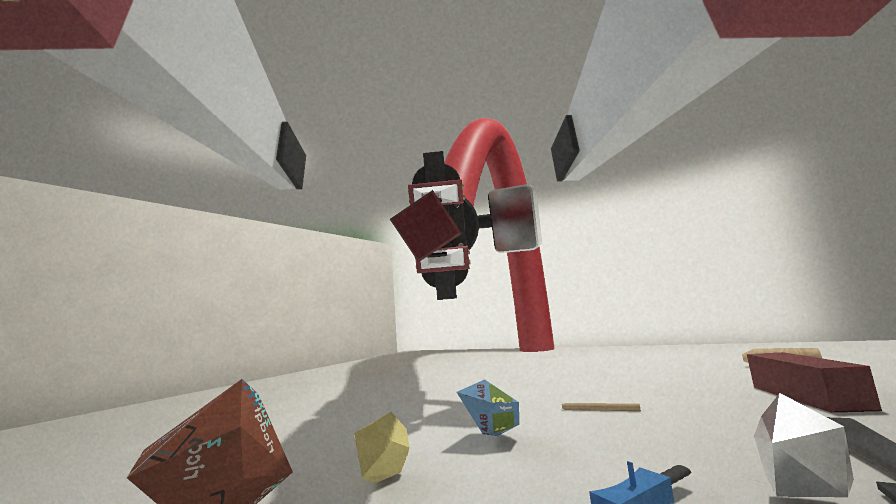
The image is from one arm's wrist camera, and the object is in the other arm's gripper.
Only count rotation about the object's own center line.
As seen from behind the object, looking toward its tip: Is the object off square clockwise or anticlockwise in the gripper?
Clockwise

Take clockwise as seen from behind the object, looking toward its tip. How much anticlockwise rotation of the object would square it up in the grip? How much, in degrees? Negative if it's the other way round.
28

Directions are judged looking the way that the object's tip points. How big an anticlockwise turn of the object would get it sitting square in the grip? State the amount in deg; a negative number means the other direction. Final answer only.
28
